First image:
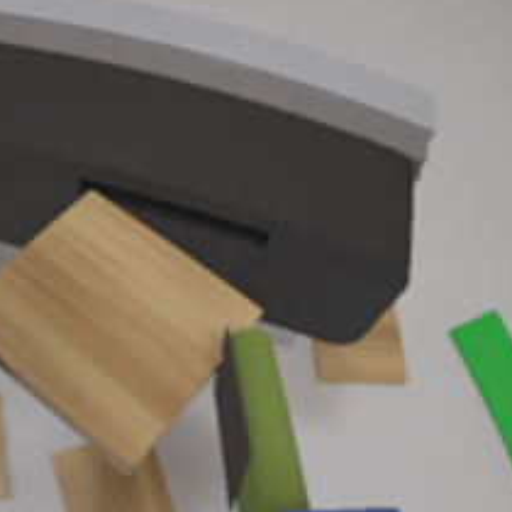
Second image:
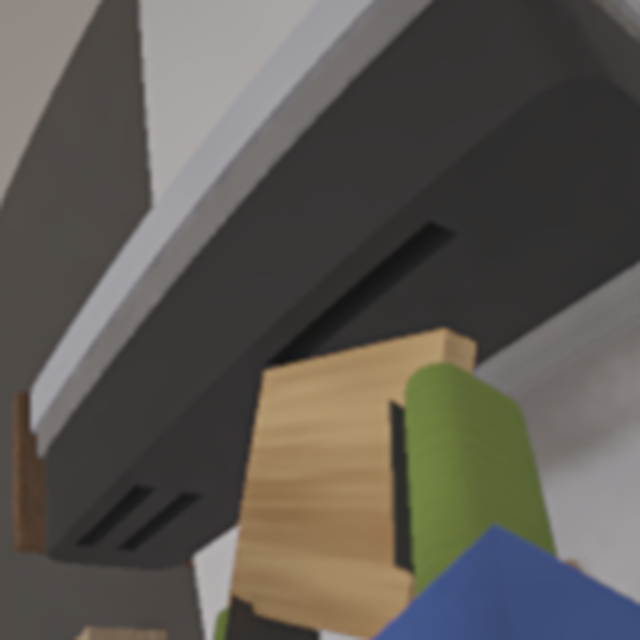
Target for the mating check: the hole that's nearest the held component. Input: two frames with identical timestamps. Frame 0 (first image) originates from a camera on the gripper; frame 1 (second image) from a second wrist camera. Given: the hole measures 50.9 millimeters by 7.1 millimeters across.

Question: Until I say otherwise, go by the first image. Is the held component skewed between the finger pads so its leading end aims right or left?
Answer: right
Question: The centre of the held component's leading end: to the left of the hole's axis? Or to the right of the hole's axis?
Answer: right
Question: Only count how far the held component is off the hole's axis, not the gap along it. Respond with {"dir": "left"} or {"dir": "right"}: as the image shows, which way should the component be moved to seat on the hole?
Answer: {"dir": "left"}
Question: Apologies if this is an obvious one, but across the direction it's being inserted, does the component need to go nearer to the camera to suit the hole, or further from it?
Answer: further
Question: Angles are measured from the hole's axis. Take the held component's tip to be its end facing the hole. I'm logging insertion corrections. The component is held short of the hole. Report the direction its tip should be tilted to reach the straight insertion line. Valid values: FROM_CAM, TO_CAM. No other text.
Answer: TO_CAM
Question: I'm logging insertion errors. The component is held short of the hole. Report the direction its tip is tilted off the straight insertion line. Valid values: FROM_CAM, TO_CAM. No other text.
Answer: FROM_CAM
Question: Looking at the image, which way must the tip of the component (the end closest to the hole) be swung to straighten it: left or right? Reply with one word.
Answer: left
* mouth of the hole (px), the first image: (173, 211)
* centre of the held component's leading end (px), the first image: (172, 254)
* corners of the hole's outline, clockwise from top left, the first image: (79, 177), (271, 233), (264, 248), (79, 193)
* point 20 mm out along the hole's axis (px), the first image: (151, 275)
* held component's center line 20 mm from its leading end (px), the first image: (118, 308)
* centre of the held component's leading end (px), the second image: (357, 357)
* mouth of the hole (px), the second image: (353, 302)
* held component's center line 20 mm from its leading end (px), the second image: (339, 469)
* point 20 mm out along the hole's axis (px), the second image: (369, 393)
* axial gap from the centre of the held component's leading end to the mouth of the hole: 15.8 mm
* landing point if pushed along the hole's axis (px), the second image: (344, 286)
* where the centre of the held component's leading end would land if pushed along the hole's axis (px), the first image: (188, 204)
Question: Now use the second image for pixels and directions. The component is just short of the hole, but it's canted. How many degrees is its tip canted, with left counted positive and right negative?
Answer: -18°
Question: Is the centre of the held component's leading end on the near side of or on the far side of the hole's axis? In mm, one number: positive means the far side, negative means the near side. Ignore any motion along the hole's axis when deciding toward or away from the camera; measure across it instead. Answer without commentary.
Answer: -5.8
